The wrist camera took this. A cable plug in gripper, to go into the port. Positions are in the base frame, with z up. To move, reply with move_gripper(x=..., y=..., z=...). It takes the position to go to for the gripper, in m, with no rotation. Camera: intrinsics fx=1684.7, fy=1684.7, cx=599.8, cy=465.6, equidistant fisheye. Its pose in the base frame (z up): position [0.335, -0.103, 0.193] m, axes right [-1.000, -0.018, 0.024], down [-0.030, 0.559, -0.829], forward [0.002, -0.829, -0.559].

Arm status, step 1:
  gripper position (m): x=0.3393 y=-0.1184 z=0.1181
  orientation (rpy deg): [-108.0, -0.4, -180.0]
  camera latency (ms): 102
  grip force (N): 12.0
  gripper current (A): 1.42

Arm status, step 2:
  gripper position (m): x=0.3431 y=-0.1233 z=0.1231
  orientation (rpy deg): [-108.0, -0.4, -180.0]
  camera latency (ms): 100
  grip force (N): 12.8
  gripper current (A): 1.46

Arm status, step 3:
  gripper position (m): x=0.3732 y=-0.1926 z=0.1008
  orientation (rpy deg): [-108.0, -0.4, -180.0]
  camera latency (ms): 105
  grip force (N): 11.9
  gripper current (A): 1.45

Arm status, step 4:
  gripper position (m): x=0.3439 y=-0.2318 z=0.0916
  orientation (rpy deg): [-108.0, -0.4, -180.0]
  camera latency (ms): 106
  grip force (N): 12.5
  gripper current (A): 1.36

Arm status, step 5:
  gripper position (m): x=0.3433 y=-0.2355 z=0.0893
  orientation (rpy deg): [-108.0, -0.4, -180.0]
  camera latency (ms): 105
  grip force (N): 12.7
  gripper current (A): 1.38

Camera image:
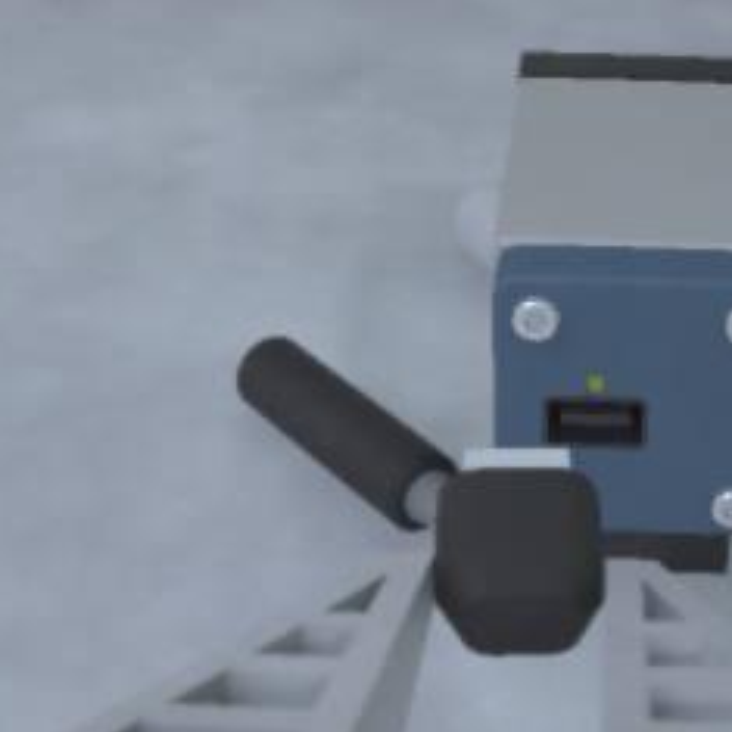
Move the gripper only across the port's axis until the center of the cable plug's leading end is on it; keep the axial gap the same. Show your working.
Now at x=0.3433 y=-0.2355 z=0.0893
Move by x=-0.0081 y=0.0000 z=-0.0137
x: 0.3433 - 0.0081 = 0.3352
y: -0.2355 + 0.0000 = -0.2355
z: 0.0893 - 0.0137 = 0.0756
So: move_gripper(x=0.3352, y=-0.2355, z=0.0756)

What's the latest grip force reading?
12.7 N

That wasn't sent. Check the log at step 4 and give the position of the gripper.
x=0.3439 y=-0.2318 z=0.0916
